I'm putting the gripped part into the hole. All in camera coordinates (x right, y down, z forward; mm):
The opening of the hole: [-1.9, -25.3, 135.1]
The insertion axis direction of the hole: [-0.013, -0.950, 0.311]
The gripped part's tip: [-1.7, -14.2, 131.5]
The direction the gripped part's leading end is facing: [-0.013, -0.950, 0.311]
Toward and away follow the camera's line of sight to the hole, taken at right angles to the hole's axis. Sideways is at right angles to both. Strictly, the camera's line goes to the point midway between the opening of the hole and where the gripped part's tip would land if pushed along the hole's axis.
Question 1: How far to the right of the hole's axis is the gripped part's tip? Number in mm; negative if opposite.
0
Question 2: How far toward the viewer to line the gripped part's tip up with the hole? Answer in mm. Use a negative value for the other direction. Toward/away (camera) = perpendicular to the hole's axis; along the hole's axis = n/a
0
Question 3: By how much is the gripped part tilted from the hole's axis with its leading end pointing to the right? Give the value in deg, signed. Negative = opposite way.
0
